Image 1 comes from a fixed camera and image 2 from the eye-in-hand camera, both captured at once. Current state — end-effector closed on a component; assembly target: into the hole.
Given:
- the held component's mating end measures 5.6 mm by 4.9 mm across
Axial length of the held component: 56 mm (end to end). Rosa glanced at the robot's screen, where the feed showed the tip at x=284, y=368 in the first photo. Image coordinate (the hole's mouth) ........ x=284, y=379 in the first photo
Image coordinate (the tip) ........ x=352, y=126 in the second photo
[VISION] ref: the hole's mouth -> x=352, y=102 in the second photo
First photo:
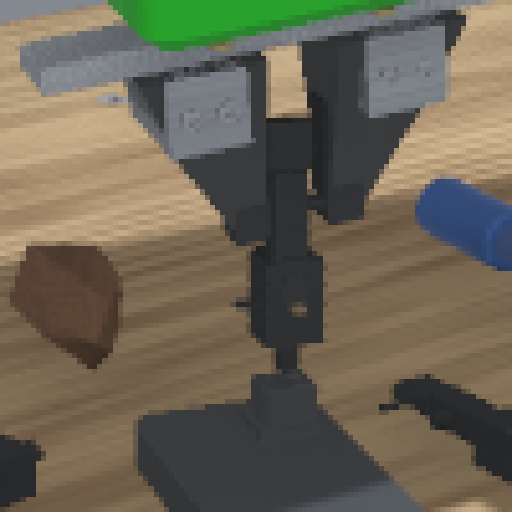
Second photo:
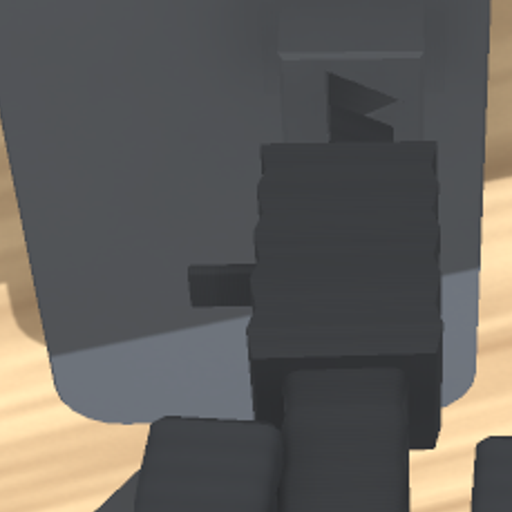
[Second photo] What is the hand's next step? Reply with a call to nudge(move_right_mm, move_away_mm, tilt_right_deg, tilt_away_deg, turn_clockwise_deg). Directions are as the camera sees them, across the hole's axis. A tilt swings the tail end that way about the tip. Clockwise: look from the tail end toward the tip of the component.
nudge(0.0, 0.0, 0, 0, 0)
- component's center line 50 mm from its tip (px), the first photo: x=286, y=146
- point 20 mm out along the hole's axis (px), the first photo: x=285, y=293
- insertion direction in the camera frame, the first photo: [0.05, 0.94, 0.33]
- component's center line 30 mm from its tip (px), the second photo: x=345, y=449
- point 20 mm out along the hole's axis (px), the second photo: x=349, y=298
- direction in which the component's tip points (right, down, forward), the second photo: [-0.09, -0.63, 0.77]
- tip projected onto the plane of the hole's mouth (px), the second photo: x=352, y=102
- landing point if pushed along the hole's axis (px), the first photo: x=284, y=379
